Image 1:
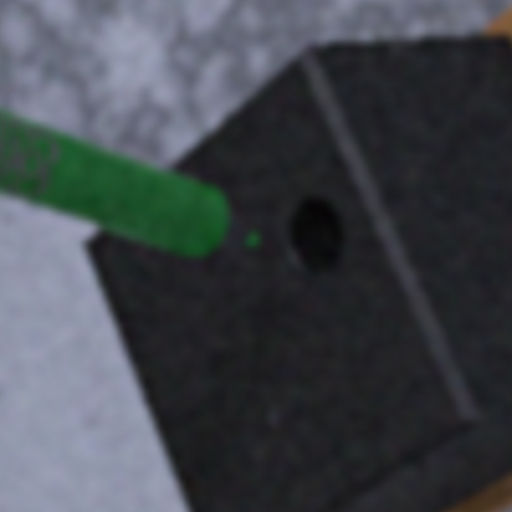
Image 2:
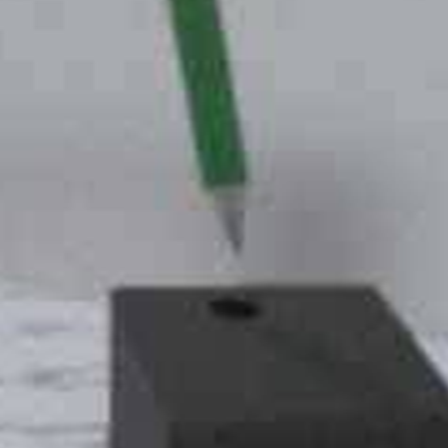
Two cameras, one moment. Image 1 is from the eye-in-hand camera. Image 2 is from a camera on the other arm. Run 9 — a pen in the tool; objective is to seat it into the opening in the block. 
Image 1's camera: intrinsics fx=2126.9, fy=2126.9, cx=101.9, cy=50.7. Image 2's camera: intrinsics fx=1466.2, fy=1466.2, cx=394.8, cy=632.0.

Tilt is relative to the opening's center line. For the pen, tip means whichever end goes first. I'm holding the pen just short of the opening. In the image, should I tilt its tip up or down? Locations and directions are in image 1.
Up
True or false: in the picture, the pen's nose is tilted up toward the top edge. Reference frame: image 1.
False
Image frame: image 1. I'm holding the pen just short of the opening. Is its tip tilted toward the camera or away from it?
Away from the camera.
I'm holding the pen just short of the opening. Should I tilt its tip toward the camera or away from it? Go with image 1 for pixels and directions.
Toward the camera.
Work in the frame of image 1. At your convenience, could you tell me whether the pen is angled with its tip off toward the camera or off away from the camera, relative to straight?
Away
